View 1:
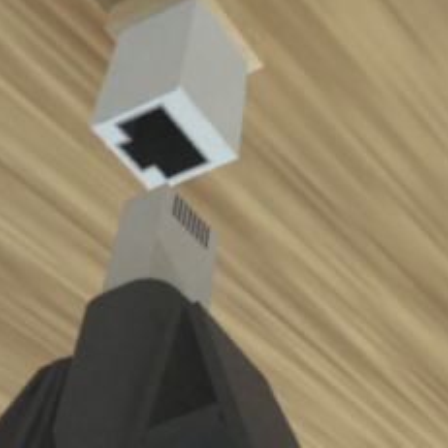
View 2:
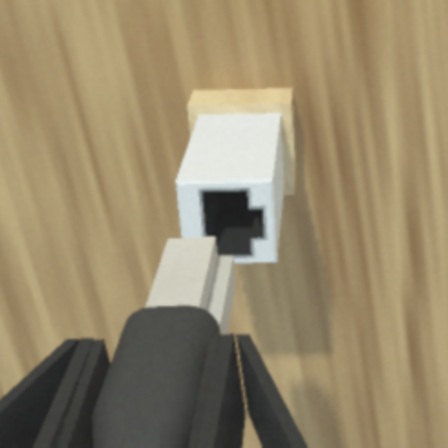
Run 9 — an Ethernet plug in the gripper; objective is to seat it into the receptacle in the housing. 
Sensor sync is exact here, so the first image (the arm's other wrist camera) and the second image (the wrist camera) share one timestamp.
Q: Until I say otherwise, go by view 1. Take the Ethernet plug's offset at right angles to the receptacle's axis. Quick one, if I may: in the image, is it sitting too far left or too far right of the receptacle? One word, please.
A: right
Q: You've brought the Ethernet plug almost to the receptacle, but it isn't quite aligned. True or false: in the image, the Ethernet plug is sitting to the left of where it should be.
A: False
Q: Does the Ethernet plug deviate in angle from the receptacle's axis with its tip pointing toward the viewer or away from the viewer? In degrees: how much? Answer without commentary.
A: 0.1° away
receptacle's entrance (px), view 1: [164, 143]
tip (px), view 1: [172, 217]
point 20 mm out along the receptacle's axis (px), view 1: [139, 257]
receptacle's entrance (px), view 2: [227, 223]
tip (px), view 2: [196, 270]
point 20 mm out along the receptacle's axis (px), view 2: [209, 312]
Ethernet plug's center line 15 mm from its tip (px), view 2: [176, 350]
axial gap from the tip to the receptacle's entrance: 13.5 mm
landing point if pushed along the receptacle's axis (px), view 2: [210, 215]
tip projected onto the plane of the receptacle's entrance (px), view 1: [186, 144]
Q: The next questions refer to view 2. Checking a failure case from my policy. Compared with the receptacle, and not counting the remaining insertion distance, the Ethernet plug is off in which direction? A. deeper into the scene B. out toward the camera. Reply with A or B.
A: B
